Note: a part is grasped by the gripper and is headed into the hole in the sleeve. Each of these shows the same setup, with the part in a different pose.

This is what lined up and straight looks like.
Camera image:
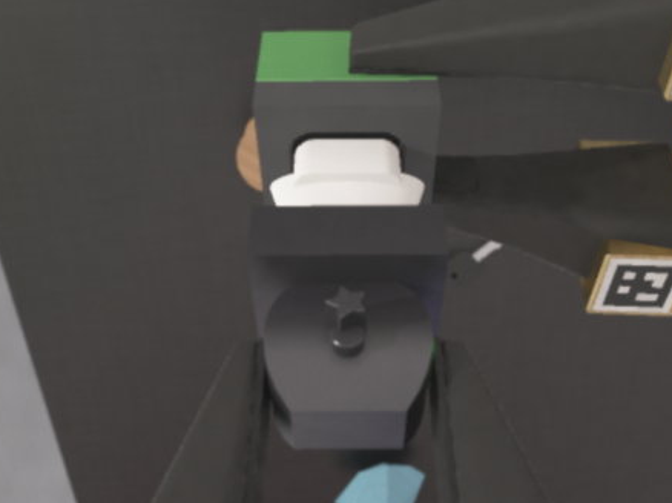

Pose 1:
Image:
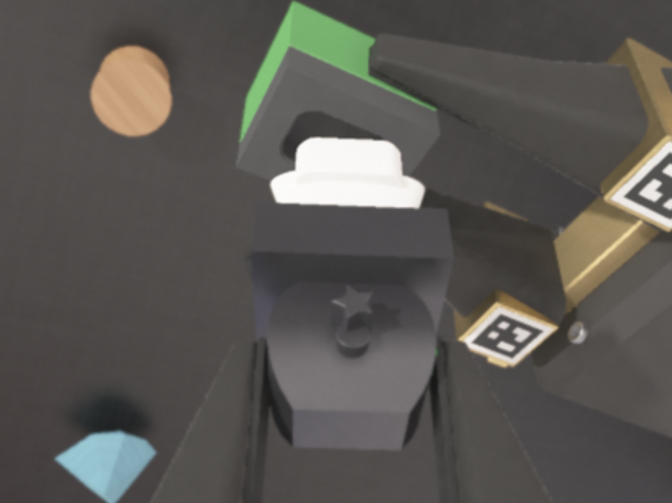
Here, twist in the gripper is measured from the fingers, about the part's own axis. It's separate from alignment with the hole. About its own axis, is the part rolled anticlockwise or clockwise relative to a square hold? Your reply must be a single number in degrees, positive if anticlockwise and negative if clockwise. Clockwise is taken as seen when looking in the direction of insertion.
-4

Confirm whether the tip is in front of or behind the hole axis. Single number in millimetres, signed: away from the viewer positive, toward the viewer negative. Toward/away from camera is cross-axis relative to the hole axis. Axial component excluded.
-4.7

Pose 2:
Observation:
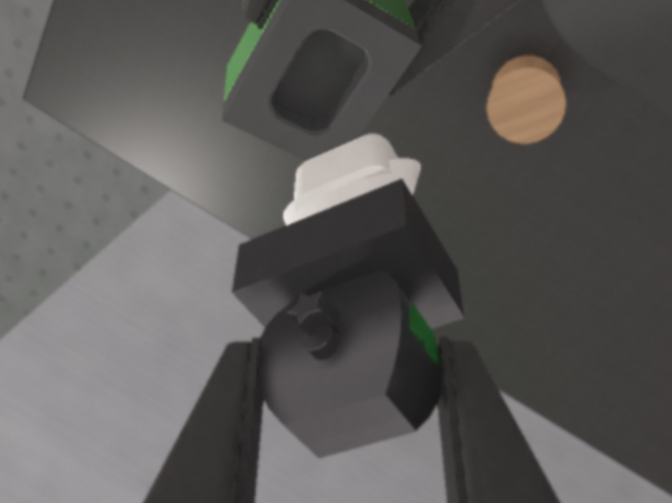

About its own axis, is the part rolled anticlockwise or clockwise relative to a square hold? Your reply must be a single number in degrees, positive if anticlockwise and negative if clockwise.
+28

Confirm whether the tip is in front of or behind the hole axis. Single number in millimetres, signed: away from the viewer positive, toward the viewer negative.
+9.5

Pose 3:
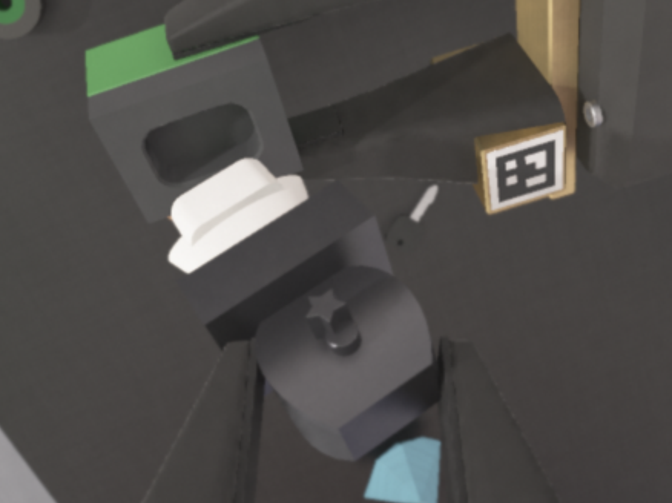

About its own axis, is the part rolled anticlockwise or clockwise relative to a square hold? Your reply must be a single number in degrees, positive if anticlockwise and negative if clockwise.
+16

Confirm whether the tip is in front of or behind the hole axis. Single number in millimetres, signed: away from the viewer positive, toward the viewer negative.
+5.2

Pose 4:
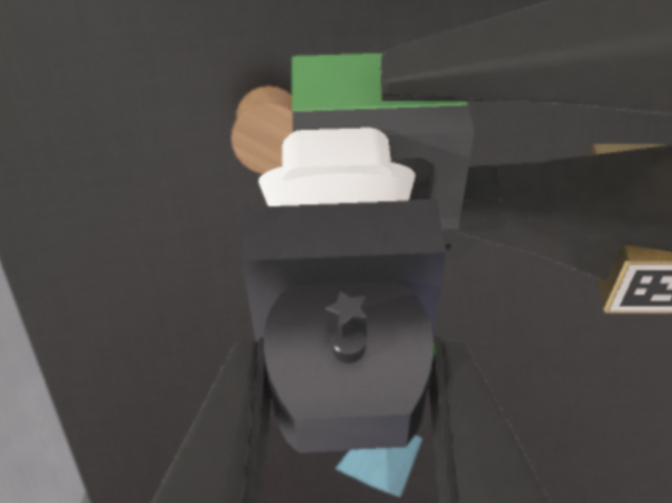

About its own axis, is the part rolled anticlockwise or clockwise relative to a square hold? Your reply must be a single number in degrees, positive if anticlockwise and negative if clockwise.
0

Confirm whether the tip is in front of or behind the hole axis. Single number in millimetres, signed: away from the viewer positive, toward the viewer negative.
-9.2

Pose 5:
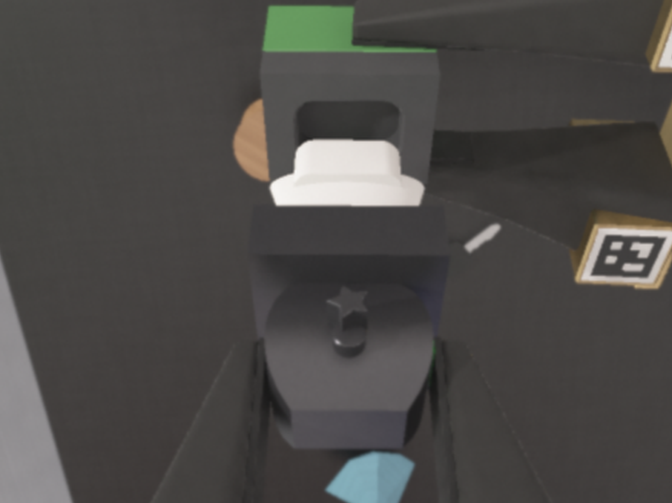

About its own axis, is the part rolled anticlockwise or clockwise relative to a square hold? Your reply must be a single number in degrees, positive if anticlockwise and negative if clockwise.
-1

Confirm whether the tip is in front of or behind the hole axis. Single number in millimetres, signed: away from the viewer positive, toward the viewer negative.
+0.4

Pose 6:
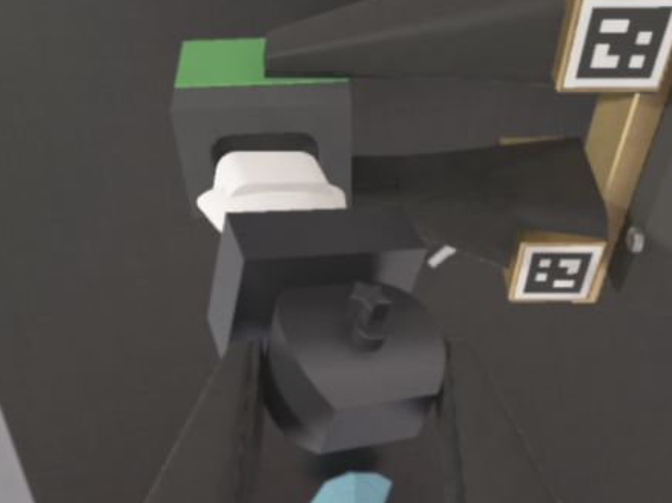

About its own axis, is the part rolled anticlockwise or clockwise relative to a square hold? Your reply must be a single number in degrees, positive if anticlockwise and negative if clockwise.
-15

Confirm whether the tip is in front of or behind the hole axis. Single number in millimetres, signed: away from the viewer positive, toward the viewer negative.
-2.3

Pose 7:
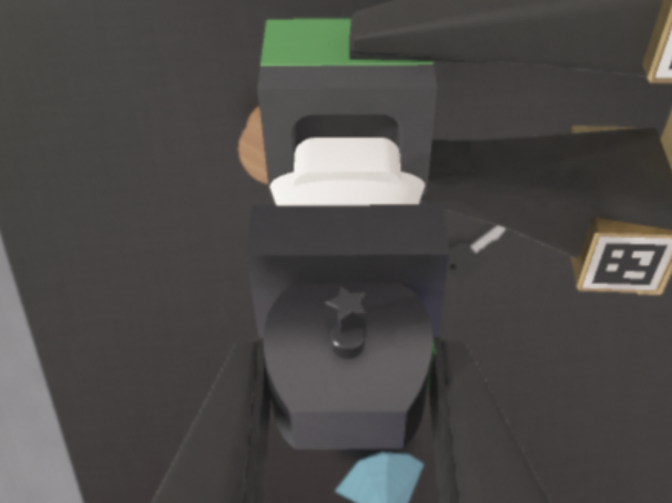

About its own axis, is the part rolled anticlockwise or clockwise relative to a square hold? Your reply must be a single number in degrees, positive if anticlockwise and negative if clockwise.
0

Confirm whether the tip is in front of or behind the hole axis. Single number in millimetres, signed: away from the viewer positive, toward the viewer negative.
-2.1
